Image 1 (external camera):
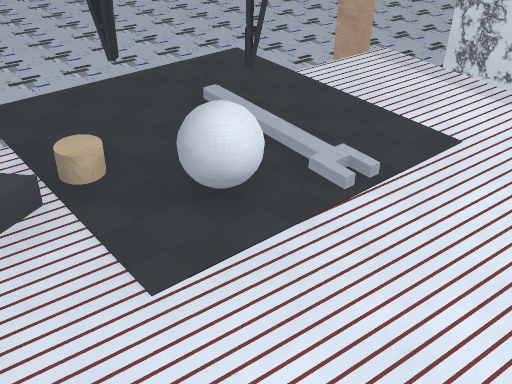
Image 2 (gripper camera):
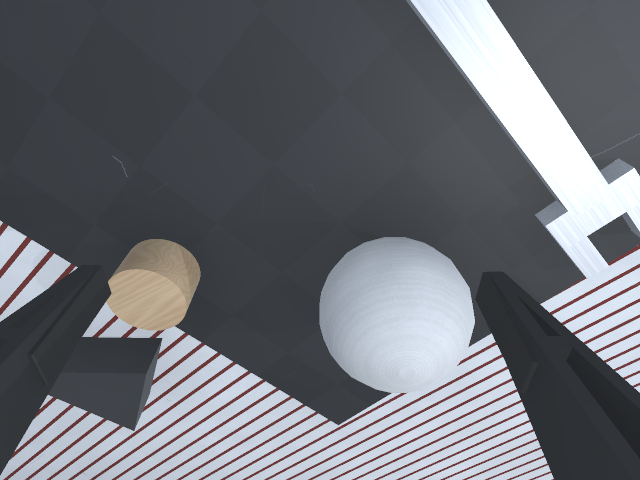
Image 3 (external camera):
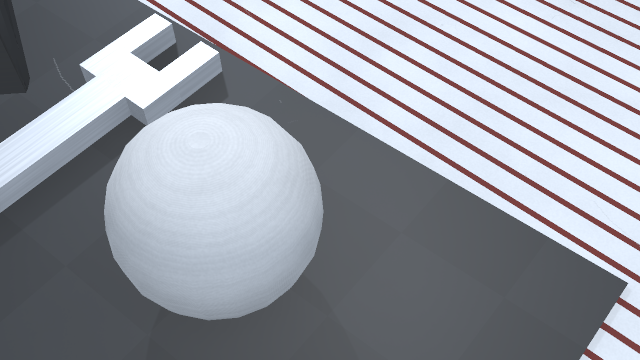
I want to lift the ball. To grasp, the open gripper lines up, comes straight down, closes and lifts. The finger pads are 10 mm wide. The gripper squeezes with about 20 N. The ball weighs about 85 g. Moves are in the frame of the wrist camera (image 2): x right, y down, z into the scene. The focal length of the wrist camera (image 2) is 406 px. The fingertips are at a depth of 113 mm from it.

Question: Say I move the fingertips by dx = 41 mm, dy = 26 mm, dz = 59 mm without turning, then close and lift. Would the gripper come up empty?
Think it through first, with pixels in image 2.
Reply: Open fingertips: (277, 327) and (520, 331)
Their height above the table: 39 mm
Way in: clear.
The fingers overlap it by 26 mm from their tips.
Width at the pads: 62 mm
Once gripped, the pads press on it about 10° from head-on.
Weight: about 85 g
Center of mass: (394, 312), 4 mm horizontally from the middle of where it's gripped
The pads can hold that.
Answer: No
